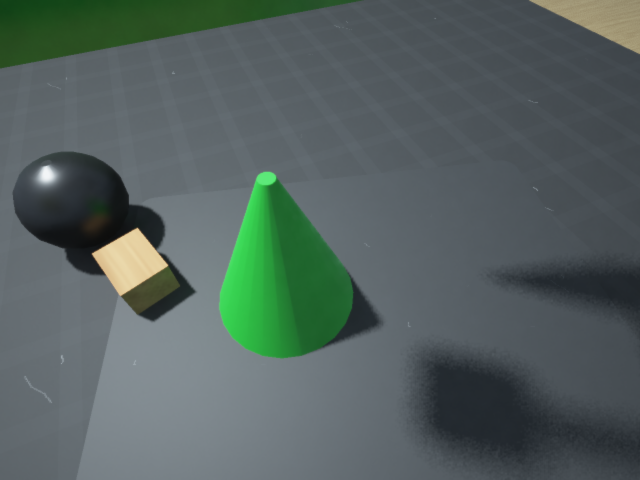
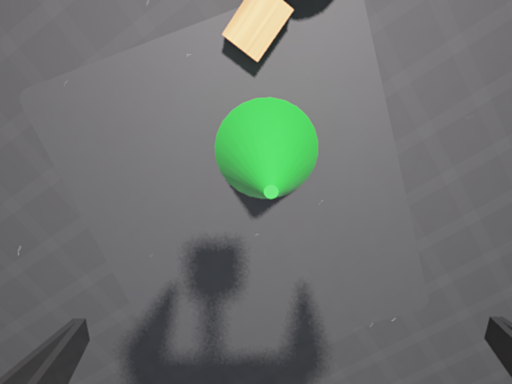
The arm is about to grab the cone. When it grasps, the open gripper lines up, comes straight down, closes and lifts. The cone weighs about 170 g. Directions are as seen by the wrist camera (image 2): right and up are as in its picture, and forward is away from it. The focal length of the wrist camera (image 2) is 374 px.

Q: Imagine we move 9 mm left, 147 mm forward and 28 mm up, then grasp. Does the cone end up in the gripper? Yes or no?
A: No

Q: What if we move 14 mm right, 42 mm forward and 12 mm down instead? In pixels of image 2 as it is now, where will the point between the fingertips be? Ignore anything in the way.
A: (316, 320)

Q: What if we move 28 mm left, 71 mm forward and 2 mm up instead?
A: (211, 264)

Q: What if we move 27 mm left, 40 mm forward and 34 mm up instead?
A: (202, 193)

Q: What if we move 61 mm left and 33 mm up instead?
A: (45, 197)

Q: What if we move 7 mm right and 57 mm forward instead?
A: (292, 276)

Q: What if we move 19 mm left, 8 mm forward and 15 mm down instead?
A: (215, 373)

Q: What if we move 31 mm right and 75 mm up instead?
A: (409, 30)
